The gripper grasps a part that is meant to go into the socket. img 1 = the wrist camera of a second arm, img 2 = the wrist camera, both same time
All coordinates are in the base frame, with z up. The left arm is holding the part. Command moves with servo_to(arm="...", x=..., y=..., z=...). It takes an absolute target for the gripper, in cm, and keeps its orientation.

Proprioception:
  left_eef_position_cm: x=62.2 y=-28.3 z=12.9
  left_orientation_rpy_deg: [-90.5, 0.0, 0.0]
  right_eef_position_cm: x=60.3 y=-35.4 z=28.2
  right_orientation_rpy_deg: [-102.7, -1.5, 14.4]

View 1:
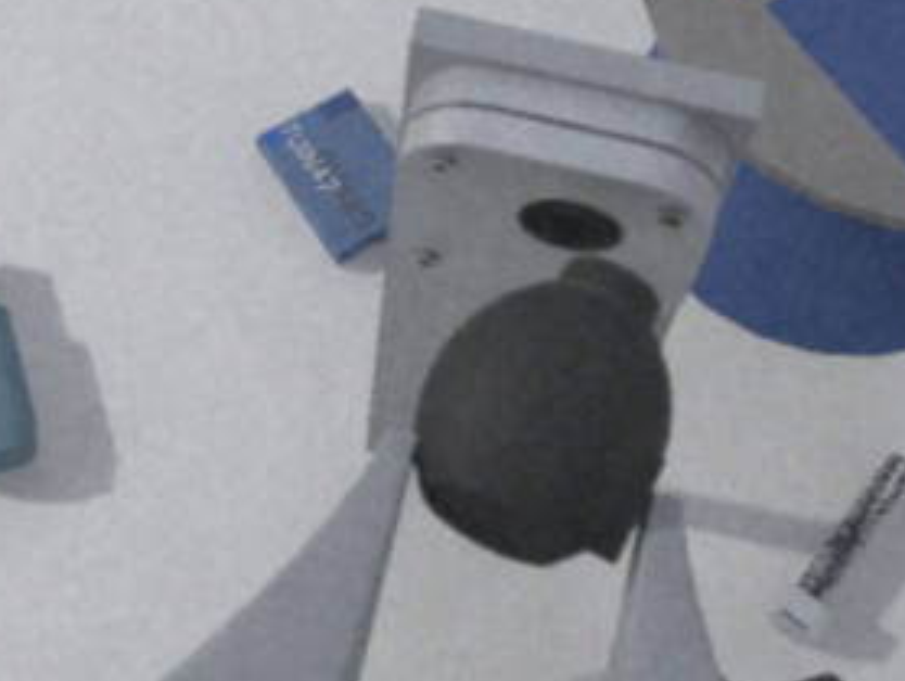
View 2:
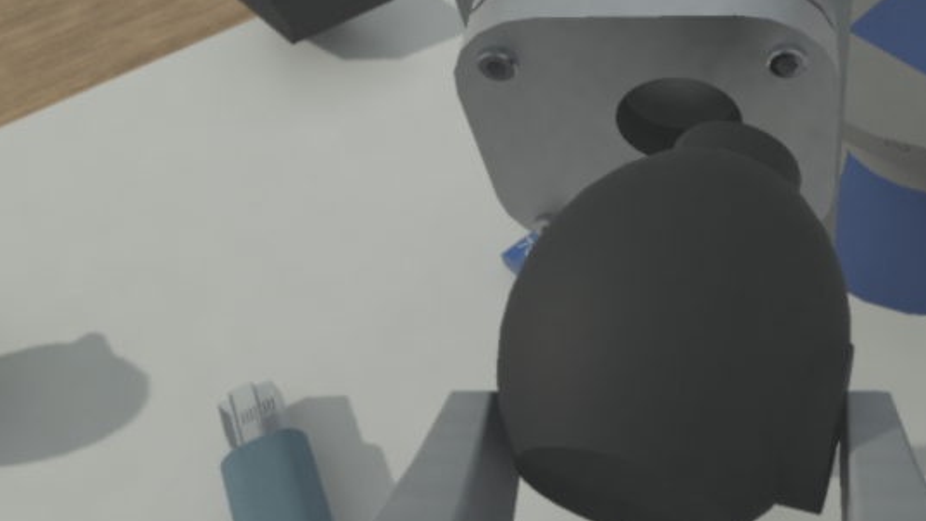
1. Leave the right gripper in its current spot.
servo_to(arm="right", x=60.3, y=-35.4, z=28.2)
